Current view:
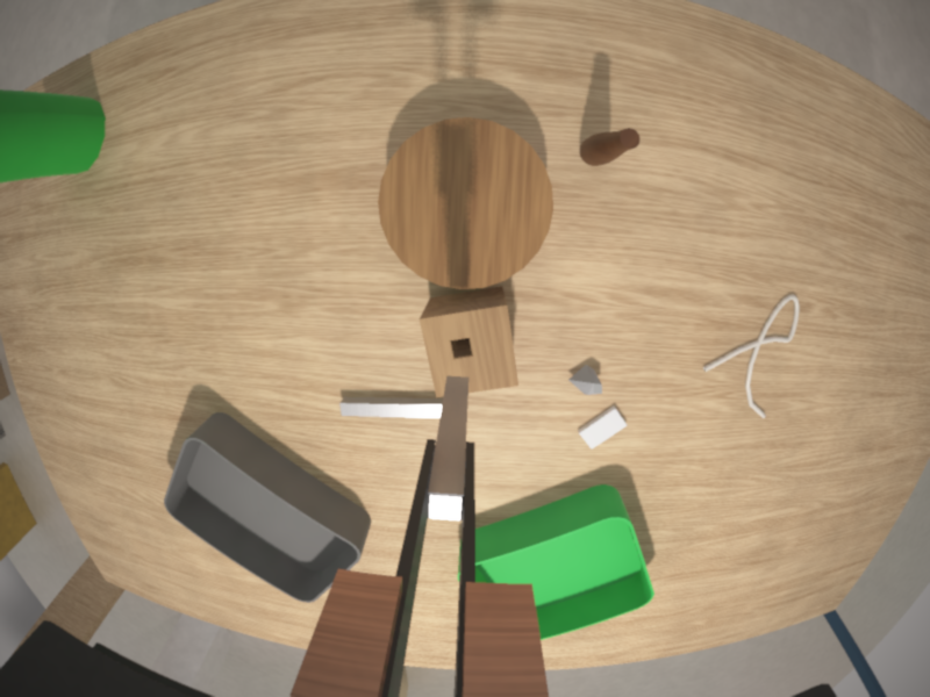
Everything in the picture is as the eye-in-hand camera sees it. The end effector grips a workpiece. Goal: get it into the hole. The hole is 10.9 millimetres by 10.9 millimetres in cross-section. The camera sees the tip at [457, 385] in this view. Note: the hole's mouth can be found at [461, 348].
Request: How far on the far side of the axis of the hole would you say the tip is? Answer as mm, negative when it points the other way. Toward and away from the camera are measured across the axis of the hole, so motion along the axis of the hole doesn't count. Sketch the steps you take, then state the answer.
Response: Tip at [457, 385], hole at [461, 348]
Gap along the axis ≈ 43.2 mm
Pushed straight in, it lands at [461, 354]
Its miss has a component of 5.8 px away from the camera
Scale that way ≈ 1.62 px/mm
Offset = 5.8 / 1.62 = 3.6 mm
So: 3.6

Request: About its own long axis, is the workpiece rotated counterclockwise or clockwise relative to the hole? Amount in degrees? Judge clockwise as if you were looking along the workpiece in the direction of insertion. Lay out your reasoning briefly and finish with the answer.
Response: Across its tip, its midline runs from [447, 385] to [467, 386]
Matched to the hole, that would run from [447, 387] to [466, 384]
So it's rolled about 13° clockwise
So: 13° clockwise

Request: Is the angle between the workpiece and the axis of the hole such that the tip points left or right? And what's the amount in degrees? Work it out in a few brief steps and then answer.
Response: Tip at [457, 385]
50 mm back along its center line: [451, 441]
If it were straight, that would be at [450, 441]
The difference has a component of 1.1 px right
At about 2.64 px/mm, that's 1.1 / 2.64 = 0.4 mm
Its tail end leans asin(0.4 / 50) = 0° that way
So: 0°
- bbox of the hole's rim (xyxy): [450, 338, 472, 358]
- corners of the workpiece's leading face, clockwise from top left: [448, 376], [467, 377], [466, 395], [447, 394]
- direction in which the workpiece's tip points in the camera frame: [0.03, -0.34, 0.94]
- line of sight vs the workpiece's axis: 25°
